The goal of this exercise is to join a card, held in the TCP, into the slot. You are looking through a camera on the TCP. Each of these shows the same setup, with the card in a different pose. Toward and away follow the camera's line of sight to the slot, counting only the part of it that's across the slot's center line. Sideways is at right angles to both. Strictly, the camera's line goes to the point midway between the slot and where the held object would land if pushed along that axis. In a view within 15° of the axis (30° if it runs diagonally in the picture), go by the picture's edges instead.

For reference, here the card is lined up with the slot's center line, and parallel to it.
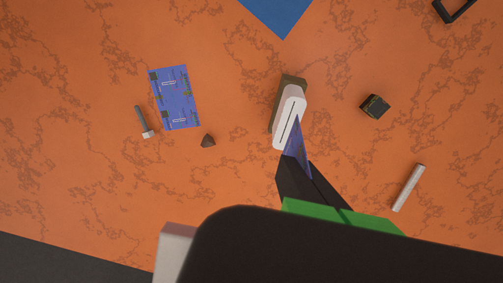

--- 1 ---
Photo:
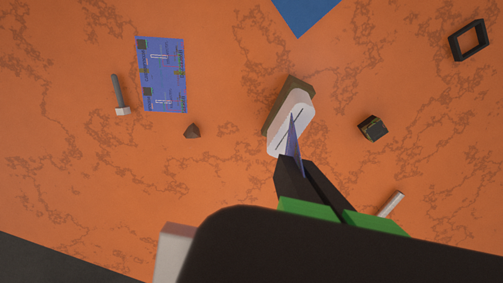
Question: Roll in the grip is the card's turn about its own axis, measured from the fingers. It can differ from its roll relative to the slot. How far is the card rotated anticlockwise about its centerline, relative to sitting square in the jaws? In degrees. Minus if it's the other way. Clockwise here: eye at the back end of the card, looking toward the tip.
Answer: 10
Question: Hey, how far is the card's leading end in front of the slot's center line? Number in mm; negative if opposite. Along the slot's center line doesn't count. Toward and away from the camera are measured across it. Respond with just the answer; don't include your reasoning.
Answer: -3.8
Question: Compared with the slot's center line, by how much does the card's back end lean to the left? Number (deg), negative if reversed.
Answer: -1
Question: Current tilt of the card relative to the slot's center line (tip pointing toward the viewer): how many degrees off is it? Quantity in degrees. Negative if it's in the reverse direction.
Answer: 1
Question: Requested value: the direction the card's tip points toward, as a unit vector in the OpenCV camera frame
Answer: [0.06, -0.58, 0.82]

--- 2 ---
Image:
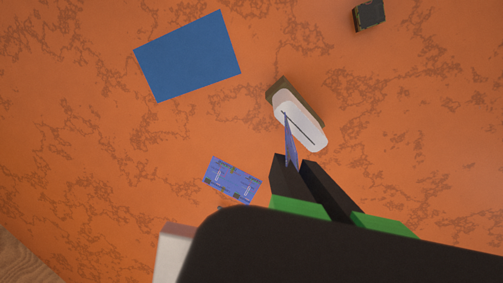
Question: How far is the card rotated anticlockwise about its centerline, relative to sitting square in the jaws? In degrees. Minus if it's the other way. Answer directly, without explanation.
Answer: 31
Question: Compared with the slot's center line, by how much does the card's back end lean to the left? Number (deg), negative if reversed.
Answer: 7
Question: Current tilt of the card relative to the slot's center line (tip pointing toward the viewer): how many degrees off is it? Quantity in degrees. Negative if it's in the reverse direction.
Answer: 6
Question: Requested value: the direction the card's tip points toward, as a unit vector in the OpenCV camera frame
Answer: [0.11, -0.63, 0.77]

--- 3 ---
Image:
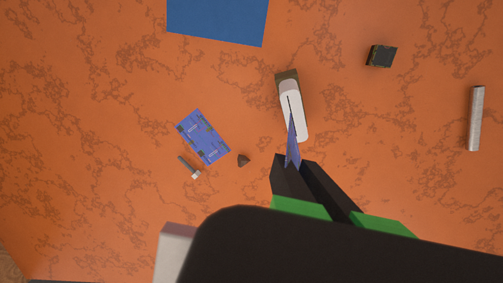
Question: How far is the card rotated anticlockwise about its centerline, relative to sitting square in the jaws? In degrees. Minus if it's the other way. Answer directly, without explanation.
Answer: 29
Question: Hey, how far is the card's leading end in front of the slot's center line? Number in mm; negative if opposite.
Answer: 0.0
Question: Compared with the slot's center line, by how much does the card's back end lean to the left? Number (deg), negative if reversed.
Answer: 7
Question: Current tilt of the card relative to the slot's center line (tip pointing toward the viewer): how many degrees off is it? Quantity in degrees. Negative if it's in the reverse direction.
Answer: 1
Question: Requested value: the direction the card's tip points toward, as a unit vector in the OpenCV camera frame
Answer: [0.19, -0.59, 0.79]

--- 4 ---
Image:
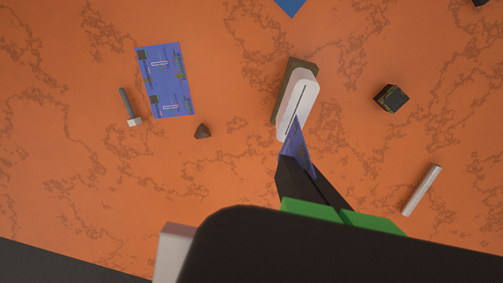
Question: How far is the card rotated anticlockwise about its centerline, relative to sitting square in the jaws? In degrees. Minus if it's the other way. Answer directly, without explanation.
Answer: -3
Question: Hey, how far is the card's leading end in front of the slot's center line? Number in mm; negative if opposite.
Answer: -23.7
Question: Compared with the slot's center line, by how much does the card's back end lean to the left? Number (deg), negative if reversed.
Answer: -2
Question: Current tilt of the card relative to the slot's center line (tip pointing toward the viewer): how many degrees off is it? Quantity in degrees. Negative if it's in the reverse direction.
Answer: 0
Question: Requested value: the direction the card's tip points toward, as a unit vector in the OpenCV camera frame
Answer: [0.04, -0.55, 0.84]

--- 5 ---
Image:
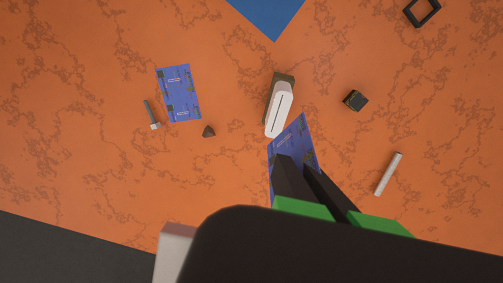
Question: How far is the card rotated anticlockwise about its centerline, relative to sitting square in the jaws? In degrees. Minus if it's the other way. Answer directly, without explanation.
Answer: -24
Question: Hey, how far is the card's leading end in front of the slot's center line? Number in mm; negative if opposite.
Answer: 17.1
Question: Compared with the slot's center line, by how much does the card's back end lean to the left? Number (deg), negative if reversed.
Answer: -3
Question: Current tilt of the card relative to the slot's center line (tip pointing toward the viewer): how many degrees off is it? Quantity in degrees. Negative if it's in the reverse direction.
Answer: 11
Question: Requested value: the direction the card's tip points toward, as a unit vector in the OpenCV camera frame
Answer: [0.01, -0.71, 0.71]

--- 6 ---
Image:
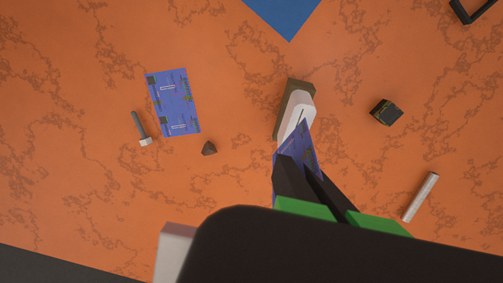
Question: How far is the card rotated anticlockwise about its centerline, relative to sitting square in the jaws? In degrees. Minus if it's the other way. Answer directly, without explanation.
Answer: -19
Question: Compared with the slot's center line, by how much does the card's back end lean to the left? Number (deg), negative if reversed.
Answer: 0
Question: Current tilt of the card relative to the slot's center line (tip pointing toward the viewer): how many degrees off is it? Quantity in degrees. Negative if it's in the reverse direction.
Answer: 0
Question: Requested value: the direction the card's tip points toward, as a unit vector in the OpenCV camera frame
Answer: [0.08, -0.56, 0.83]

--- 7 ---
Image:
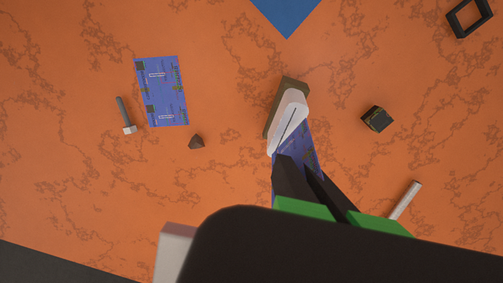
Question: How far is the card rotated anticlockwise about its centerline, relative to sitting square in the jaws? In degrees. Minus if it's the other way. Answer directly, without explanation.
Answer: -21
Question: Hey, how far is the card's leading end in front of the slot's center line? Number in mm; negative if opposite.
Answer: -4.3
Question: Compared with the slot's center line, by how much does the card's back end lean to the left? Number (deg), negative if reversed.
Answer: 0
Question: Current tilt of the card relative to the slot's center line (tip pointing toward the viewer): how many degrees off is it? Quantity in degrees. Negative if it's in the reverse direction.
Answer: 0
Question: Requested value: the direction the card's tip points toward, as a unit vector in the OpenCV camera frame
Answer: [0.08, -0.56, 0.83]
